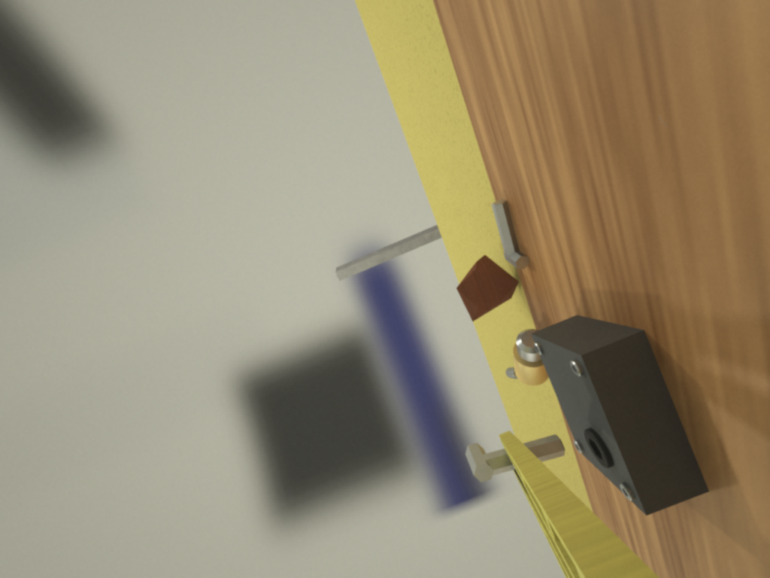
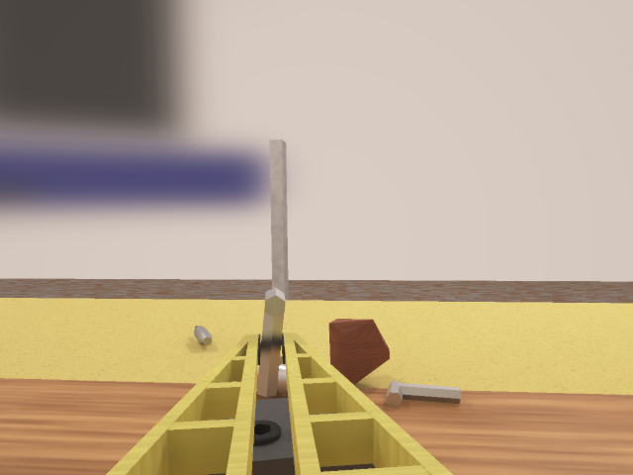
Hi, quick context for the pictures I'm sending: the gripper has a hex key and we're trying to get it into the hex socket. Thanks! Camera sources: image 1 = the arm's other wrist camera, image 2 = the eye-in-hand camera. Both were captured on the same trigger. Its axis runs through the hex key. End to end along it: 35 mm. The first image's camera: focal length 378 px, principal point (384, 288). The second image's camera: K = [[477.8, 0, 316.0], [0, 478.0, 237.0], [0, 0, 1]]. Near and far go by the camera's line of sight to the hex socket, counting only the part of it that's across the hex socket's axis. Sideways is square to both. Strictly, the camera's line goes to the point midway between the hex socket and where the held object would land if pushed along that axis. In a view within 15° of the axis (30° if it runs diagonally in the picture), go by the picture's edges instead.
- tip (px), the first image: (560, 444)
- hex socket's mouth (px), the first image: (595, 448)
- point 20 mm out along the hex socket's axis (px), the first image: (543, 469)
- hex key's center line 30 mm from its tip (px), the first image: (484, 465)
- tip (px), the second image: (266, 393)
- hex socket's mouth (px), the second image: (260, 429)
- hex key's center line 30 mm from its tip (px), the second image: (274, 308)
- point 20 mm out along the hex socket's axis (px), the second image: (259, 370)
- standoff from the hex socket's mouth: 9.5 mm
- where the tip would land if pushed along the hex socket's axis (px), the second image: (266, 420)
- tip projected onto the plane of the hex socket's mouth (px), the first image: (584, 435)
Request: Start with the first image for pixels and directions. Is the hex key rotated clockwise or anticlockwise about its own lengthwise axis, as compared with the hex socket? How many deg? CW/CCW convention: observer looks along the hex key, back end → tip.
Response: clockwise, 4 degrees
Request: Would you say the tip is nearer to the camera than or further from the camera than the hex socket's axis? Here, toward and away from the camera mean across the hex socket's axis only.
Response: further
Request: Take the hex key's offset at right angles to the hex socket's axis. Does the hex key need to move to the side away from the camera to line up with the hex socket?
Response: No
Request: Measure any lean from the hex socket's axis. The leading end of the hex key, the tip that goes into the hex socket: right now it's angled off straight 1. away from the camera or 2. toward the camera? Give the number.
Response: 1
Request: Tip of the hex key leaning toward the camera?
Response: No
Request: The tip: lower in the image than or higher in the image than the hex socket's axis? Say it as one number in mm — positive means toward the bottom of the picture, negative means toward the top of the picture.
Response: -5.4
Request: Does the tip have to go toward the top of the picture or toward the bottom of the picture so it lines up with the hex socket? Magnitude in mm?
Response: down, 5.4 mm
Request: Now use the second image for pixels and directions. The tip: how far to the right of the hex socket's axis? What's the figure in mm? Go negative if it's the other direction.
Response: 2.3
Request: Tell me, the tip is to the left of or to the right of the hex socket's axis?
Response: right
